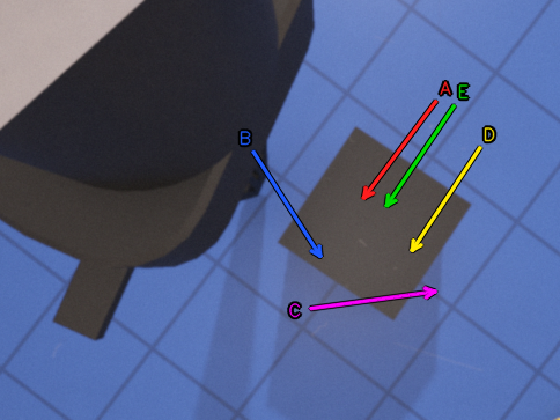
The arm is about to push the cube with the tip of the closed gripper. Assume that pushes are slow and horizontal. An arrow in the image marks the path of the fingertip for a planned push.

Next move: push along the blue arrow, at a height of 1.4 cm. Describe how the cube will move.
It slides, and turns counterclockwise by about 25° (seen from above).

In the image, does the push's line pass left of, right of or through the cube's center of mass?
Left of it

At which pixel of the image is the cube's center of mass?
[370, 228]

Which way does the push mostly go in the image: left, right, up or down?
down

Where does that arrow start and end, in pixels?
From [253, 151] to [320, 256]
